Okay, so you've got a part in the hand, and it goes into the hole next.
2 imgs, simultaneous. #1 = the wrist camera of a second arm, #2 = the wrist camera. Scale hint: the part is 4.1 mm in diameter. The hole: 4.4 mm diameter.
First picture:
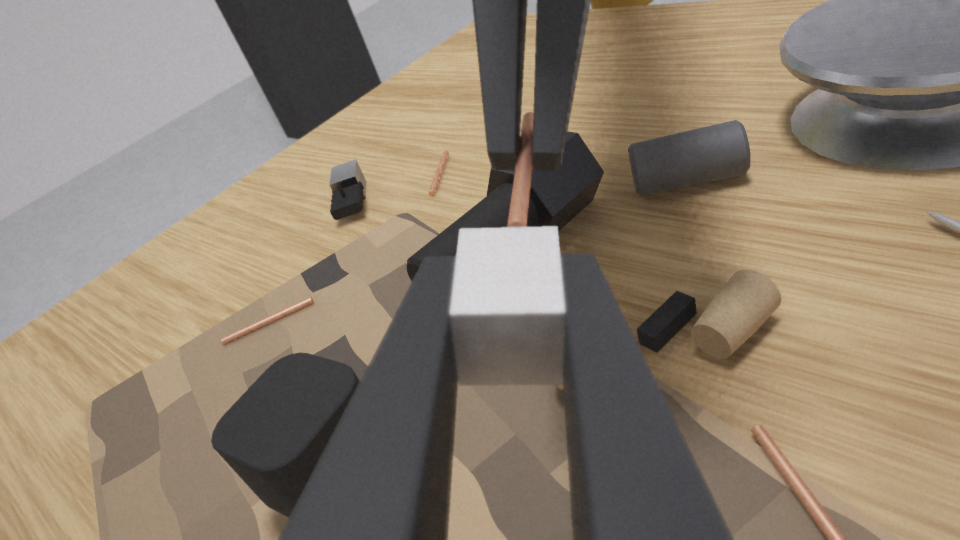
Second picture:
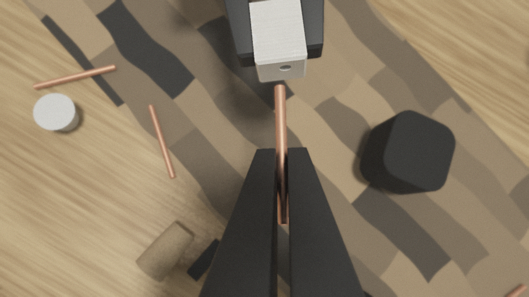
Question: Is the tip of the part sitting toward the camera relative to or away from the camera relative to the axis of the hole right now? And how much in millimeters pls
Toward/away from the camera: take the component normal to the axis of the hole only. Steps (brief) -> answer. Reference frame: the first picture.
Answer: The first picture: leading end at (516, 227), hole at (502, 250)
The second picture: leading end at (279, 86), hole at (285, 68)
Let g be the gap along the axis, d the offset away from the first picture's camera, and s the offset to the right in the first picture
s ≈ 3.0 mm
In the first picture it looks 4.9 mm out along the axis: 0.62 g - 0.79 d + 0.01 s = 4.9
In the second picture it looks 6.4 mm out along the axis: 0.91 g + 0.42 d = 6.4
Solving: g = 7.3 mm, d = -0.5 mm
Answer: toward, 0.5 mm

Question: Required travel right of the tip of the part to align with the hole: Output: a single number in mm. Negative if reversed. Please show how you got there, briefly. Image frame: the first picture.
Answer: Leading end at (516, 227), hole at (502, 250)
Gap along the axis ≈ 7.3 mm
Pushed straight in, it lands at (516, 248)
Its miss has a component of 14.3 px right
Scale that way ≈ 4.83 px/mm
Offset = 14.3 / 4.83 = 3.0 mm
Answer: -3.0

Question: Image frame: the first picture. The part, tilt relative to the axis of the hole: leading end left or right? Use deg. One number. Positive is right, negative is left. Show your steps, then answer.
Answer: Leading end at (516, 227)
50 mm back along its center line: (529, 121)
If it were straight, that would be at (516, 121)
The difference has a component of 13.6 px right
At about 3.62 px/mm, that's 13.6 / 3.62 = 3.8 mm
Its tail end leans asin(3.8 / 50) = 4° that way, so its leading end points left
Answer: -4
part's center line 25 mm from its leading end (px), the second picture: (281, 150)
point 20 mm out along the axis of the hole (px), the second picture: (291, 117)
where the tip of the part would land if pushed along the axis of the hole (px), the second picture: (277, 68)

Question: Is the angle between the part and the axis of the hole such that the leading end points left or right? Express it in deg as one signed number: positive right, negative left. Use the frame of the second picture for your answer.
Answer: 4

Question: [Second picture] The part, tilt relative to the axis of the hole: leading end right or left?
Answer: right

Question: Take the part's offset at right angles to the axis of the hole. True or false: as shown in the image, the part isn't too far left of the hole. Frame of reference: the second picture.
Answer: False
